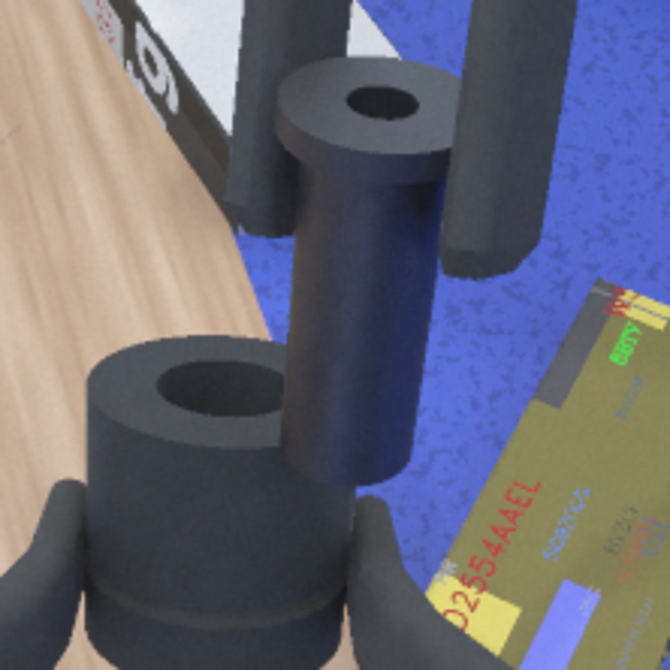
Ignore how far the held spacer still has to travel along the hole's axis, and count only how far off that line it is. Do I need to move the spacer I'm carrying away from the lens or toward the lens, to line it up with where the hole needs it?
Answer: I need to move it away from the lens.
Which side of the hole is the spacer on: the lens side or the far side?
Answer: the lens side
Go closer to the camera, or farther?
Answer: Farther.
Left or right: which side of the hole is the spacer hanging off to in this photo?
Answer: right
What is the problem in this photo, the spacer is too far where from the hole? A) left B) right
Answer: B
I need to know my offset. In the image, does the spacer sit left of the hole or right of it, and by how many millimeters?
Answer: Right of it, 9.4 mm
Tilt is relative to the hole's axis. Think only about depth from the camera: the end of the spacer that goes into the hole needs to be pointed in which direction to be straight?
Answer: Toward the camera
